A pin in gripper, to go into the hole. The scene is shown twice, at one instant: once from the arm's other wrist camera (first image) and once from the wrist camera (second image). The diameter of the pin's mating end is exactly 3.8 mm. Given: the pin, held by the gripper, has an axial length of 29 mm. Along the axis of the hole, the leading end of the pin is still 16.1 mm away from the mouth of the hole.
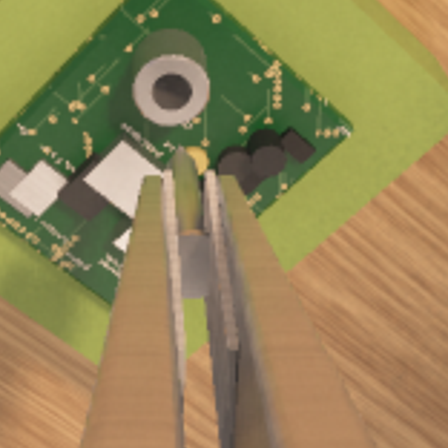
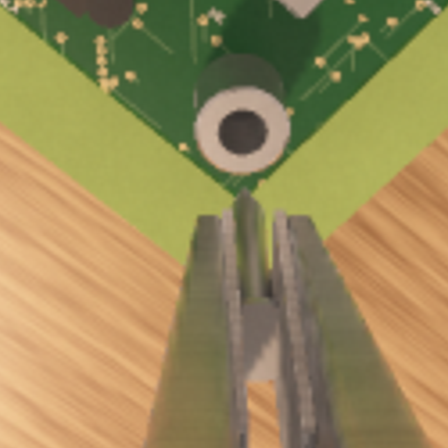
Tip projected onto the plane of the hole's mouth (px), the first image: (175, 97)
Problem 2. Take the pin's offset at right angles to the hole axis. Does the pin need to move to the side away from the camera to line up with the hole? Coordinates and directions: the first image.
No
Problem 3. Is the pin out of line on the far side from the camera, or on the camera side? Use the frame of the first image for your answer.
On the far side from the camera, 0.9 mm.
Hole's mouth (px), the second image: (242, 132)
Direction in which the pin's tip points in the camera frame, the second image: [0.00, -0.50, 0.87]
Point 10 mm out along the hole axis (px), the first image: (174, 122)
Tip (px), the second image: (243, 189)
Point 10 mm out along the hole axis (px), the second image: (246, 170)
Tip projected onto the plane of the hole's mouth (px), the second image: (237, 126)
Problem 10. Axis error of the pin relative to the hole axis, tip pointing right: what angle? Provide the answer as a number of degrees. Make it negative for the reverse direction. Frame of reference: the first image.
0
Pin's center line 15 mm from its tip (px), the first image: (185, 203)
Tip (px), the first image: (180, 147)
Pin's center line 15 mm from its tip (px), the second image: (249, 261)
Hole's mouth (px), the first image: (171, 92)
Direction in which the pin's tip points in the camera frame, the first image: [0.00, -0.49, 0.87]
